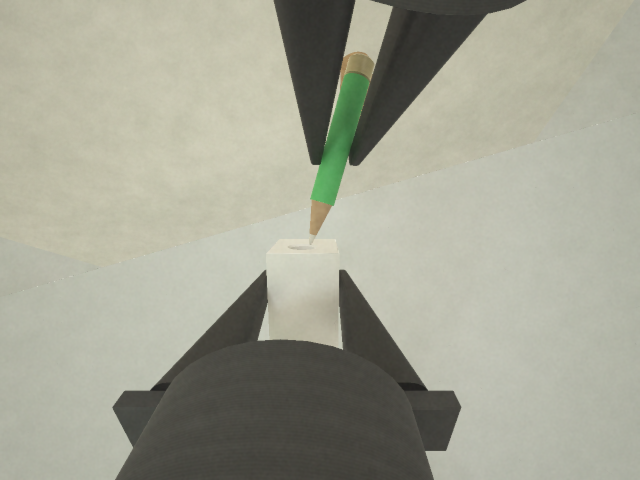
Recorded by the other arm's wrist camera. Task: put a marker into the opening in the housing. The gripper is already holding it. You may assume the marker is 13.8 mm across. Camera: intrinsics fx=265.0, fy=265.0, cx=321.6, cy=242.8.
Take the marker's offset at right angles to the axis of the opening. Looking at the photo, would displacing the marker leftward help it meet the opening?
Yes
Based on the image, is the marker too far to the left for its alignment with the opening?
No
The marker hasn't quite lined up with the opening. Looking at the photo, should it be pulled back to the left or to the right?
It should be pulled back to the left.
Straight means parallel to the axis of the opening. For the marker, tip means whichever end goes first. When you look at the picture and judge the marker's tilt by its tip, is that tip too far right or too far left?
The tip is too far left.
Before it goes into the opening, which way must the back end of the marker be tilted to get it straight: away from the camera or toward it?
The back end must be tilted 2° toward the camera.
